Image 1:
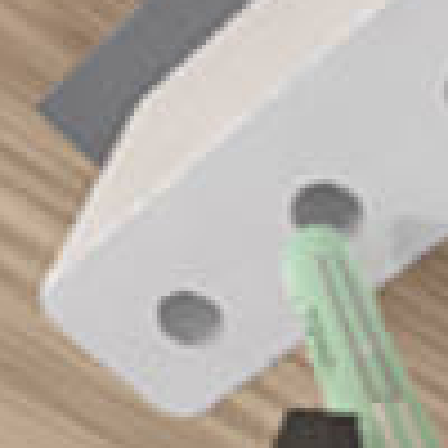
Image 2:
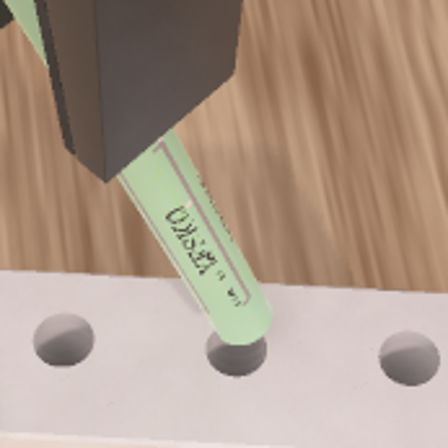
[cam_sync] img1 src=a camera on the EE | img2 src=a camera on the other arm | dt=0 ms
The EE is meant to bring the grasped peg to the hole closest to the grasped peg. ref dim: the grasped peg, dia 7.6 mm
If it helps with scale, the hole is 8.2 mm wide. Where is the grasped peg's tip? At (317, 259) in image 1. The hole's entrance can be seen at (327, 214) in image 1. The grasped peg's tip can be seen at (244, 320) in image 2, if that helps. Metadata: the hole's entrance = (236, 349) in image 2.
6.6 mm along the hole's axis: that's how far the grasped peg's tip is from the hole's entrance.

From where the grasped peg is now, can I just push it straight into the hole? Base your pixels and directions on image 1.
Not yet. Tilt the grasped peg's back end 15° to the left and 15° away from the viewer, pivoting on its tip. Move the grasped peg 0.1 cm toward the viewer. Then slide it straight in.
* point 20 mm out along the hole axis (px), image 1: (294, 331)
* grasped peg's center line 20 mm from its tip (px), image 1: (353, 352)
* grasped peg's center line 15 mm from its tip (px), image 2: (203, 250)
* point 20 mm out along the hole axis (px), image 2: (240, 272)
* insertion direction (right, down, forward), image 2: [-0.01, 0.36, 0.93]
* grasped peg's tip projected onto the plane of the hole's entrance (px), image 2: (243, 343)
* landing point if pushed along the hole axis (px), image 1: (327, 223)
